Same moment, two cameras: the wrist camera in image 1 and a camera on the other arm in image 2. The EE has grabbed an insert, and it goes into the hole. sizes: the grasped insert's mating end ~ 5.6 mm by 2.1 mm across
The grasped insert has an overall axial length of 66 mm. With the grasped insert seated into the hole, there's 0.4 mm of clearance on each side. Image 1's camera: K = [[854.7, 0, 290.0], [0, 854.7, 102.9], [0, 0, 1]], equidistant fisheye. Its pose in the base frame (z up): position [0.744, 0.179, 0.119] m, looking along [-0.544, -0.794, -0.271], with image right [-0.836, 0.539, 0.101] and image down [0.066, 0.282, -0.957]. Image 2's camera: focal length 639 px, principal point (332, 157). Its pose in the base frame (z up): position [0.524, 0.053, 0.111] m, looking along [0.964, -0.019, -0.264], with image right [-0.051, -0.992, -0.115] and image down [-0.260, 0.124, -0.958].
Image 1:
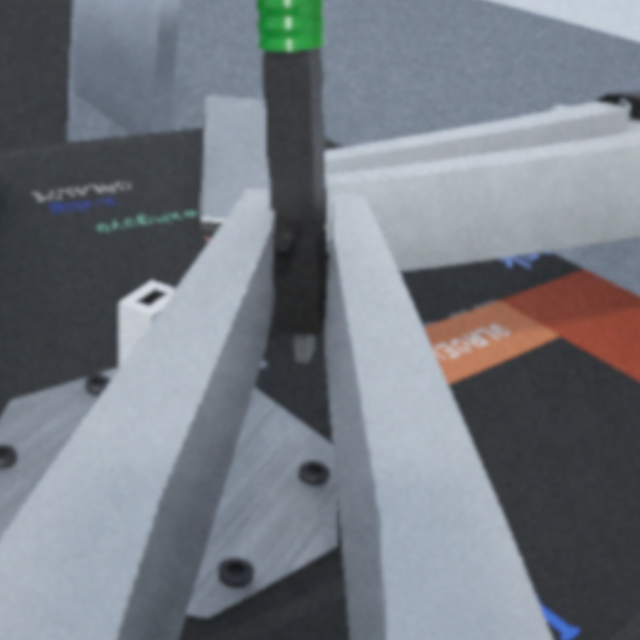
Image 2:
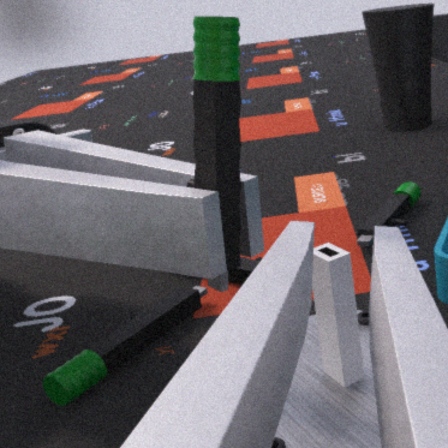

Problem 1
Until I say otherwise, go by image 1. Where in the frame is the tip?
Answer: (305, 354)
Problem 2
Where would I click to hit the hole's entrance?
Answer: (151, 297)
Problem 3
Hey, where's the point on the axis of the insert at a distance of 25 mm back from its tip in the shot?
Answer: (299, 213)
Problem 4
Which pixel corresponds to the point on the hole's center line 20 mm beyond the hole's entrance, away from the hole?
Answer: (156, 197)
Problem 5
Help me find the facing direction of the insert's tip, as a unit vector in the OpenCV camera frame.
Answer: [0.04, 0.98, 0.19]
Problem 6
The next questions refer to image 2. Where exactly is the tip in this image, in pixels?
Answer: (218, 288)
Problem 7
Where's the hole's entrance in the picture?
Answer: (328, 251)
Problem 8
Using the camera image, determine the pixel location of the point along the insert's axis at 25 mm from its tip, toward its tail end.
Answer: (217, 189)
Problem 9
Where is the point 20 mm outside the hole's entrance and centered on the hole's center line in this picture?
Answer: (319, 181)
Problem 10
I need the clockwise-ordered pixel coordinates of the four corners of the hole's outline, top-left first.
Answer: (317, 250), (326, 246), (339, 253), (330, 256)
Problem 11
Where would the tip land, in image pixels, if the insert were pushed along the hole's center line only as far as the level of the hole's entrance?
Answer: (218, 290)
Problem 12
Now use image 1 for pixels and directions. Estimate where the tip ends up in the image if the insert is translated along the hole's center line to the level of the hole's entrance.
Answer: (305, 358)
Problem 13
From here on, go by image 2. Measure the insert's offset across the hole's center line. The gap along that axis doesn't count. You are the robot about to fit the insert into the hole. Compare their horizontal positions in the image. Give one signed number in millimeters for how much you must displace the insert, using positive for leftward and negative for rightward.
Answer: -29.5 mm
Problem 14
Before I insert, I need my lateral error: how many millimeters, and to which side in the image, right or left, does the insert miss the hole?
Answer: 29.5 mm, left
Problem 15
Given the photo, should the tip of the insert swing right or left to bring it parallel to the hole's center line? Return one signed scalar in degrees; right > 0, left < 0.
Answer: 8.8
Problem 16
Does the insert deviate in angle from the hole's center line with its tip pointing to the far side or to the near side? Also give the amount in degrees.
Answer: 3.6° to the near side
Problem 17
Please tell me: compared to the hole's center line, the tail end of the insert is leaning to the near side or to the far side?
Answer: Far side
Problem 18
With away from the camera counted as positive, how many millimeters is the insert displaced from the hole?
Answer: -12.1 mm
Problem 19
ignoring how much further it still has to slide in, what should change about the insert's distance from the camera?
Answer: make it farther
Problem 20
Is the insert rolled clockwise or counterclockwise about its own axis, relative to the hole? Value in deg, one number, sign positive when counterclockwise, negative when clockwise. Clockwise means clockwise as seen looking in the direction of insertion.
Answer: 11.9
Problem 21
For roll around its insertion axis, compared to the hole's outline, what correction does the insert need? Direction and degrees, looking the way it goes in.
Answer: Clockwise 11.9°
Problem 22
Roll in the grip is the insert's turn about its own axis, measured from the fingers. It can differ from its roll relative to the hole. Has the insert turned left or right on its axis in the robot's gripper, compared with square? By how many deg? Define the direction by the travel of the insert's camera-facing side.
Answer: 10.6° left
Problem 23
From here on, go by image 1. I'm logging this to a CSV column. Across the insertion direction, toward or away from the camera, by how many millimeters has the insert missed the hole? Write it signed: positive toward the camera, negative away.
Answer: 16.3
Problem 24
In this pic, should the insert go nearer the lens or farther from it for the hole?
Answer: Farther
